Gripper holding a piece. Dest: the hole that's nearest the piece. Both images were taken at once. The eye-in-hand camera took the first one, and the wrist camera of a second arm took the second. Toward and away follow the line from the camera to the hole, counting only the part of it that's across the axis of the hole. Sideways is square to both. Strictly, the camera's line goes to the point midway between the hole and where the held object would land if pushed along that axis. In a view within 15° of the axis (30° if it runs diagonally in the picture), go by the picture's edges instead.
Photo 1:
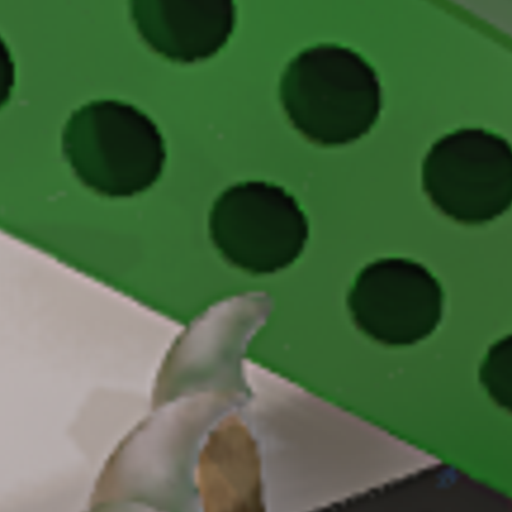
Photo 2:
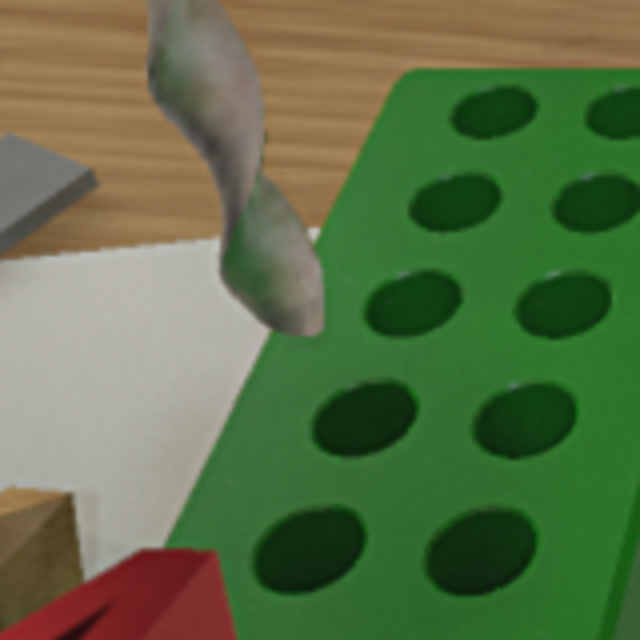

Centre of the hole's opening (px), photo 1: [259, 229]
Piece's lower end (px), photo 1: [236, 320]
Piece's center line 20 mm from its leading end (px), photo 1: [206, 382]
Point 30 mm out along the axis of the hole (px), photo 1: [220, 315]
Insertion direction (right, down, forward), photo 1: [0.00, -0.46, 0.89]
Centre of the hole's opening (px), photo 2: [365, 417]
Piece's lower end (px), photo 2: [287, 317]
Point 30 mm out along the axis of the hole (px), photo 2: [301, 260]
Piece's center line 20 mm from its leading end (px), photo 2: [245, 200]
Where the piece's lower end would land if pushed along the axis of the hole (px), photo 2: [335, 430]
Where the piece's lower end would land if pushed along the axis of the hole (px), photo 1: [263, 256]
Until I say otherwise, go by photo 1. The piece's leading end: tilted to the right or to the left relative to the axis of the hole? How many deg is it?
1 deg right
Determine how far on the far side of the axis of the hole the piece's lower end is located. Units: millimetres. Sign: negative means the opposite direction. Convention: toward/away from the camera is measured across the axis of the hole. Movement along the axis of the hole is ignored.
3.6
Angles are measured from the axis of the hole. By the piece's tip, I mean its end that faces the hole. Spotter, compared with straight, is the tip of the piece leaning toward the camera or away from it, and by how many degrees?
Away from the camera, 2°
